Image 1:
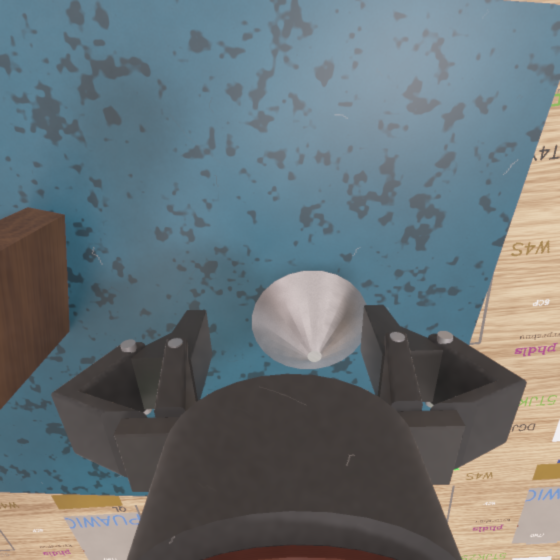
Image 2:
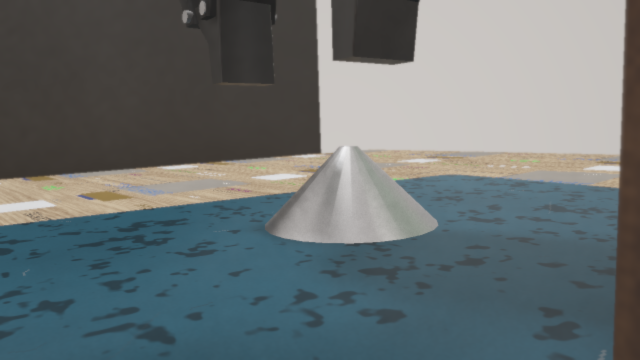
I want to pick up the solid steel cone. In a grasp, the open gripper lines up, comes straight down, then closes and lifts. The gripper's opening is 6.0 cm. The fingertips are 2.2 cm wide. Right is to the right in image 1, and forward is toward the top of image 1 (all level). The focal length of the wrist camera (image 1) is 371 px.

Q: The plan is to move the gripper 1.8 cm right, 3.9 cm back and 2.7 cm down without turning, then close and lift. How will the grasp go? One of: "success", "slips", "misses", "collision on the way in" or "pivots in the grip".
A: slips

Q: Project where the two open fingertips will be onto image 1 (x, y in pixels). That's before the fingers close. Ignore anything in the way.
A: (261, 365) and (380, 362)
